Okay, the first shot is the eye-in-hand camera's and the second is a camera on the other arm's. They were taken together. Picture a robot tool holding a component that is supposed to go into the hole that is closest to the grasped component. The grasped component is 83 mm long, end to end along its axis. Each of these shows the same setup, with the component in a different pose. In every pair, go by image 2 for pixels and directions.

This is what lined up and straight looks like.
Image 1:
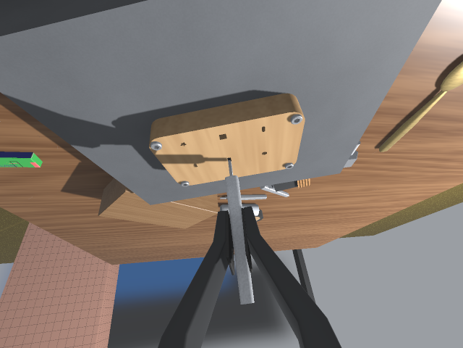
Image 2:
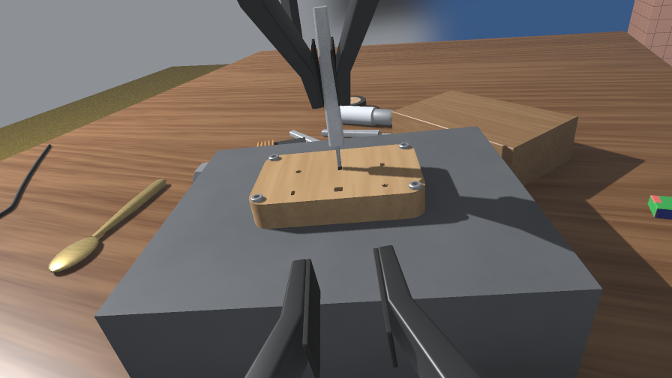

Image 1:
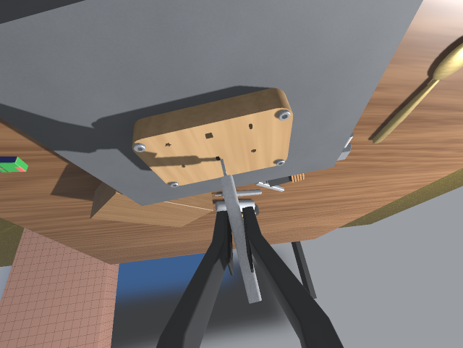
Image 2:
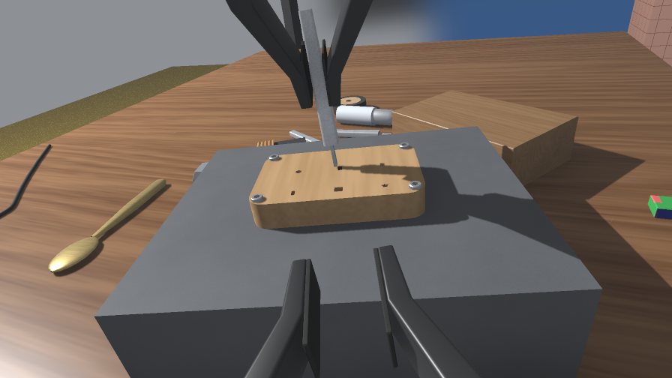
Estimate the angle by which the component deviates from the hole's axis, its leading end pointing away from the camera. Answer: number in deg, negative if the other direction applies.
-4.0
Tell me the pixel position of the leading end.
(335, 165)
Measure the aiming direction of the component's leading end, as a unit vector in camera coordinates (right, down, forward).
[0.18, 0.89, 0.42]
